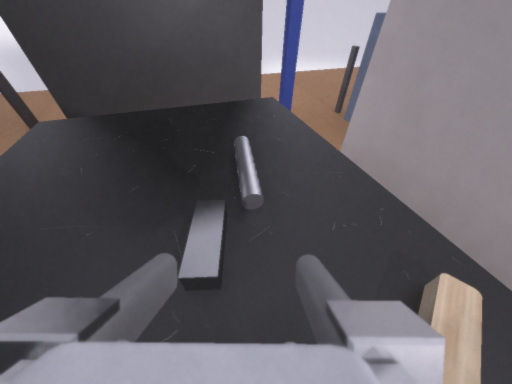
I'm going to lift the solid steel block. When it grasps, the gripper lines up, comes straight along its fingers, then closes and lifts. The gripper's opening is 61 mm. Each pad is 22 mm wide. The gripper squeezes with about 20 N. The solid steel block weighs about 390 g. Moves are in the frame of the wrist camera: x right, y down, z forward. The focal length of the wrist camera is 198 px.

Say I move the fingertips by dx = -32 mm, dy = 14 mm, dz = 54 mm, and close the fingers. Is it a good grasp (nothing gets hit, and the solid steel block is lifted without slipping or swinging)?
Yes
